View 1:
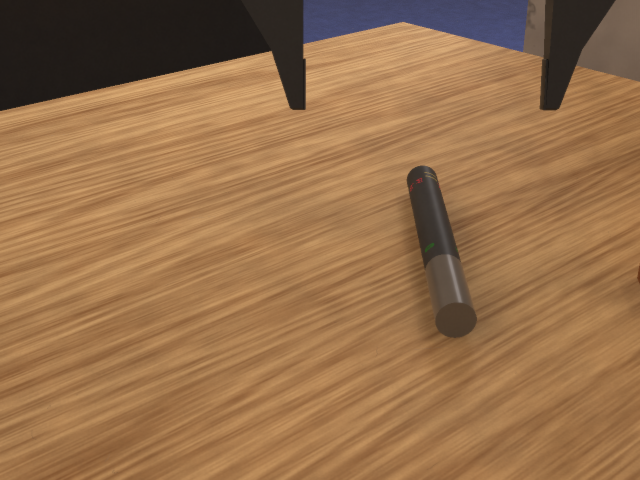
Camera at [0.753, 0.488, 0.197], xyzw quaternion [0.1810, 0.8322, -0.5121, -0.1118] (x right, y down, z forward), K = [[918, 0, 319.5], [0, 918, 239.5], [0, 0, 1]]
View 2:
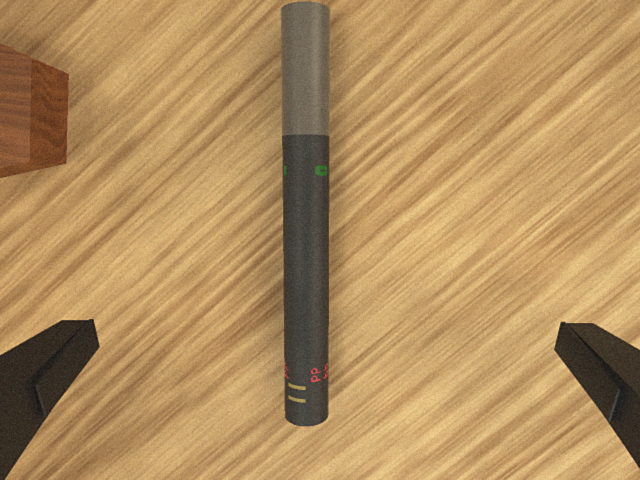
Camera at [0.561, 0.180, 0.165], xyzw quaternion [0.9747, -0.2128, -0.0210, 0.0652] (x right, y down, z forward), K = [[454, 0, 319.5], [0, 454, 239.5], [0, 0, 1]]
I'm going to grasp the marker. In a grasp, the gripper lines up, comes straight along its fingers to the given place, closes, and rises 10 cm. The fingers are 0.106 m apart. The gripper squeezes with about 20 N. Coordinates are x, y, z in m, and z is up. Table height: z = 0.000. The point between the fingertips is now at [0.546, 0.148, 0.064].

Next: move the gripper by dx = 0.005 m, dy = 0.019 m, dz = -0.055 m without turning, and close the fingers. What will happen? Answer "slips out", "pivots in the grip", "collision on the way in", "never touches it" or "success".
success

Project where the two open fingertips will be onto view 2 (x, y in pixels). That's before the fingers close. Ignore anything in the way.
[164, 225] and [472, 226]

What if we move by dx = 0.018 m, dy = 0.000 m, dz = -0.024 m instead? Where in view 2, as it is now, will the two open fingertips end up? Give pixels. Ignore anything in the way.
[193, 279] and [573, 281]

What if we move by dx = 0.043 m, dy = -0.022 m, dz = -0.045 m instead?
[310, 294] and [636, 296]

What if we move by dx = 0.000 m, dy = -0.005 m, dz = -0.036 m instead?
[162, 307] and [503, 309]
